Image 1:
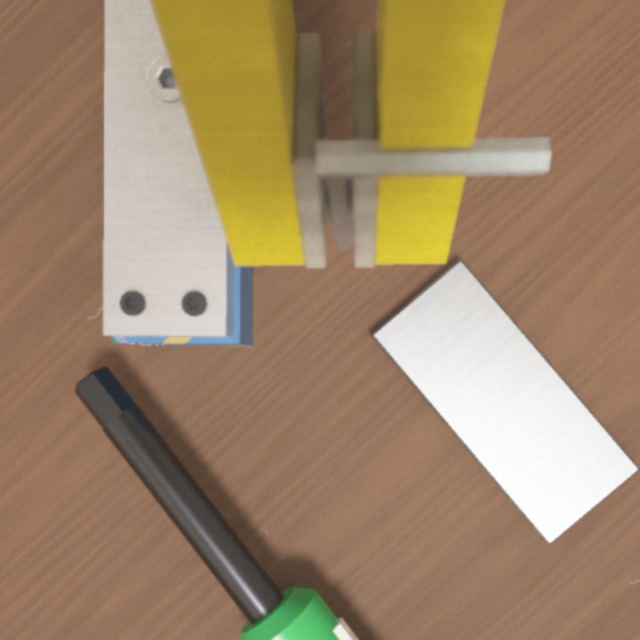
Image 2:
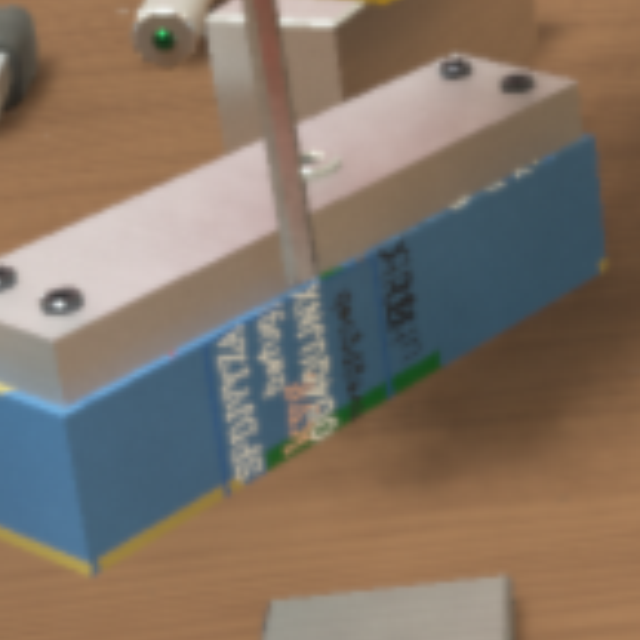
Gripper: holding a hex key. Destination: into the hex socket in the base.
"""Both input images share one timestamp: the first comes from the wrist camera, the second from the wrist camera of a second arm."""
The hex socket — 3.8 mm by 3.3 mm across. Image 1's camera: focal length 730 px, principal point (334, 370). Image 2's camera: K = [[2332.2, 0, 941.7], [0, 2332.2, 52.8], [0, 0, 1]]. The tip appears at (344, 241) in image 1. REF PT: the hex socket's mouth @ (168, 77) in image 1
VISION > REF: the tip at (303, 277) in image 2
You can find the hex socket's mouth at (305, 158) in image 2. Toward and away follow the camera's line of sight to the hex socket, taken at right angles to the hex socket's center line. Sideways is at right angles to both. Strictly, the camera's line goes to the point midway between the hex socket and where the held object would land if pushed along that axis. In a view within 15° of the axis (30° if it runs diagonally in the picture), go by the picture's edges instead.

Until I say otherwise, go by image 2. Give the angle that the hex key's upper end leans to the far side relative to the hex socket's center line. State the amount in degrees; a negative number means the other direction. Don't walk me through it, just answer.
-1.2
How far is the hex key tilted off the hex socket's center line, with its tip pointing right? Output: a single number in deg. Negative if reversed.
1.1
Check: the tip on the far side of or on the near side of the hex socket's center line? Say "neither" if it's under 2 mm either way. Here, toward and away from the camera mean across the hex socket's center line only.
Near side
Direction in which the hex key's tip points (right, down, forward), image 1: [0.03, -0.04, 1.00]
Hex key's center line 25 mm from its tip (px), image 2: (266, 49)
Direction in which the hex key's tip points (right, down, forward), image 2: [0.04, 0.93, 0.38]
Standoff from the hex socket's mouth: 4 mm
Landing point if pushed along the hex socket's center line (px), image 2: (307, 312)
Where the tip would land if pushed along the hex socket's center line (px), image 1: (344, 245)
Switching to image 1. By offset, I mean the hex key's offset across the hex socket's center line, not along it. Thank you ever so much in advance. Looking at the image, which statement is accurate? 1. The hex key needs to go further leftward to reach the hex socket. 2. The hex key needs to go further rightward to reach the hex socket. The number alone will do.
1
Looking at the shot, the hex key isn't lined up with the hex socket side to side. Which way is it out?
Right
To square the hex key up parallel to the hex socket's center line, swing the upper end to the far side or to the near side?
Far side
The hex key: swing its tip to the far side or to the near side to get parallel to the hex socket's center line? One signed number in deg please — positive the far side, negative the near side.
-1.5
